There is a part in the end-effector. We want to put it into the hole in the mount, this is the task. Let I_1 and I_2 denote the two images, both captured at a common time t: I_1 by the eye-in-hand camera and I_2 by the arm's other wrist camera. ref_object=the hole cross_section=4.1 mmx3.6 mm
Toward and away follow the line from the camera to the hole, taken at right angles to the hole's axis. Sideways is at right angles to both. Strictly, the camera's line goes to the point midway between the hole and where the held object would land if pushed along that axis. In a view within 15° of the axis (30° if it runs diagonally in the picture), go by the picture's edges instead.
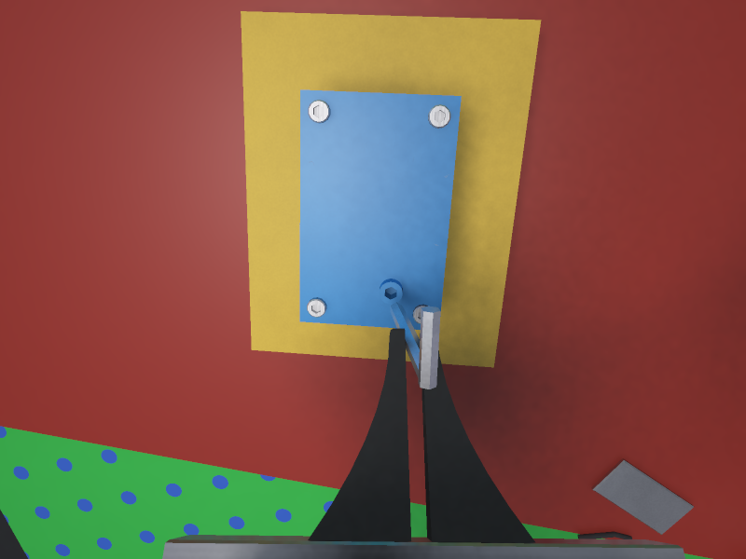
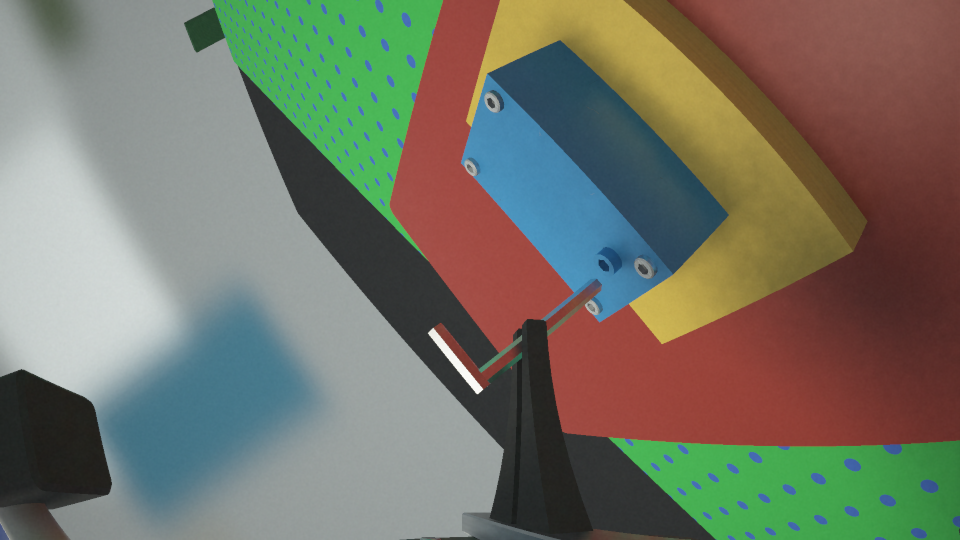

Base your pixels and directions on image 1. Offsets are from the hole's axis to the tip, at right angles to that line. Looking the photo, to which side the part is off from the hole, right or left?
Right
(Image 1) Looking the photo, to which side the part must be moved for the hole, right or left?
Left
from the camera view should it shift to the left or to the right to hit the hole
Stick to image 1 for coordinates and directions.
to the left
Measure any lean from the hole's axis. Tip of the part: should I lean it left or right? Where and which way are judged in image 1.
Right.
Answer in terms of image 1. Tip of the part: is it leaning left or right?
Left.
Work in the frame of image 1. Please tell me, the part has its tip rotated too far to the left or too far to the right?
Too far to the left.
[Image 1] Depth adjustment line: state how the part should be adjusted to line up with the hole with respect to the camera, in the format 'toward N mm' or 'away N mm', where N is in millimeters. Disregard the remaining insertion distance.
toward 2.4 mm
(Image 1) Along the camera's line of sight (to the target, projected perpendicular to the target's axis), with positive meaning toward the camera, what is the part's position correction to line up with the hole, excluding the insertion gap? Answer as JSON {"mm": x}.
{"mm": 2.4}
